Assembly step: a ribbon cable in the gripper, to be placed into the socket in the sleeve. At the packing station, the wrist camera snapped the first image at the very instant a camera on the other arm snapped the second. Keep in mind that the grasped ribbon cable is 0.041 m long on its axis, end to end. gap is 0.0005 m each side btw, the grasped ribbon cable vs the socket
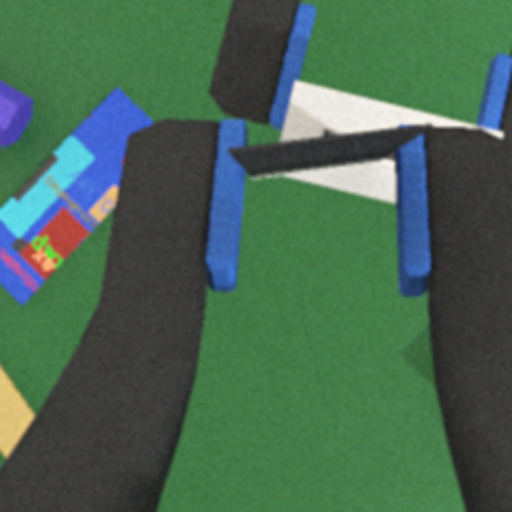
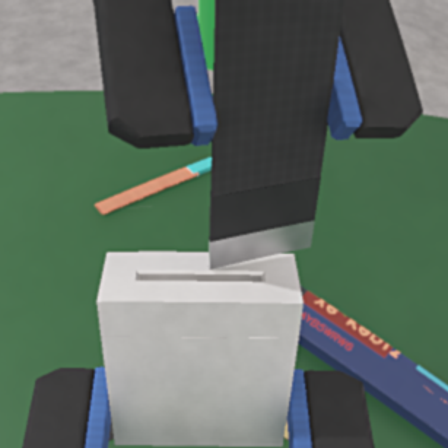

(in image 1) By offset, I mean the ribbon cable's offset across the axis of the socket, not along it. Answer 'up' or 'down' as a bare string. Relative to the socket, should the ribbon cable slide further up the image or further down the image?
up

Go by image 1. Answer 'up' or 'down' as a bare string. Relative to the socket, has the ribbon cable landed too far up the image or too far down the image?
down

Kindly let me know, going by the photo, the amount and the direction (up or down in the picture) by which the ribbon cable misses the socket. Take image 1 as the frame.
Down, 1.6 mm

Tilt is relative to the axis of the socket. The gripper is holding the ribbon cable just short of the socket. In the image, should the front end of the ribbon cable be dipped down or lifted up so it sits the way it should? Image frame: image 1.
up

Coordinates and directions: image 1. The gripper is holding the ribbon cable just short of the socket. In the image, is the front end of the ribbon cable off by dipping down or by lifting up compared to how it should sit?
down

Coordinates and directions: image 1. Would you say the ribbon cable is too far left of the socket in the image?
Yes

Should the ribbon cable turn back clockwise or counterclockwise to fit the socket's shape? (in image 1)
clockwise

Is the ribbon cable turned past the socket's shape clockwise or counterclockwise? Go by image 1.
counterclockwise

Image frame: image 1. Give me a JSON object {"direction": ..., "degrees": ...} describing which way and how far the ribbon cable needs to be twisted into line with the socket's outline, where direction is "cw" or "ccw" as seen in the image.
{"direction": "cw", "degrees": 21}

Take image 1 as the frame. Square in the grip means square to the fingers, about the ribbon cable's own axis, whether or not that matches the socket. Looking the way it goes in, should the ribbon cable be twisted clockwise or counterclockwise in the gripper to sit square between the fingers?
It should be twisted clockwise in the gripper.
